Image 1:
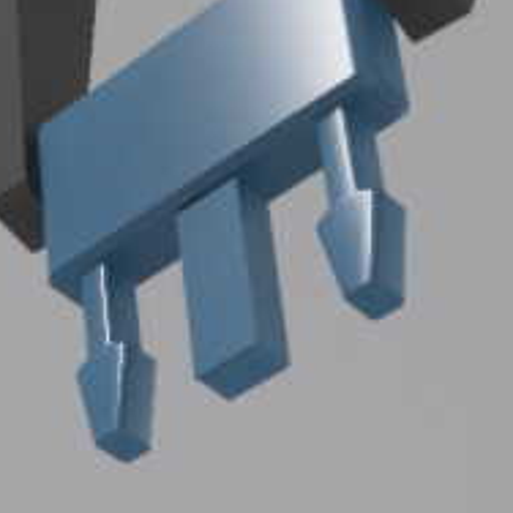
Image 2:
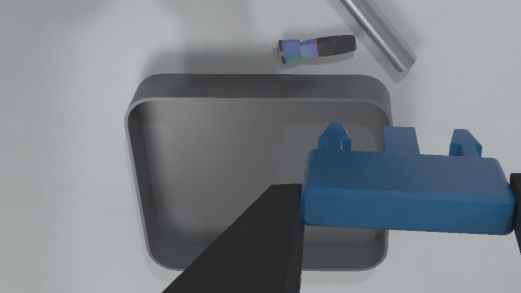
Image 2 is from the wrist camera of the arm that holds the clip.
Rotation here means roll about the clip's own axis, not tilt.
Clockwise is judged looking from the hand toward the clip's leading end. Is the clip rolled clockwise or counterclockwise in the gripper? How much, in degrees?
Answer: 6 degrees clockwise
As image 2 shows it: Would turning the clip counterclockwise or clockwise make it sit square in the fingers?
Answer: counterclockwise
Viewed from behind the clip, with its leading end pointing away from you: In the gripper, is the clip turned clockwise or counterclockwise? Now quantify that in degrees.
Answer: 6 degrees clockwise
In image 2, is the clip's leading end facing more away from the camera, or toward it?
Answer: away
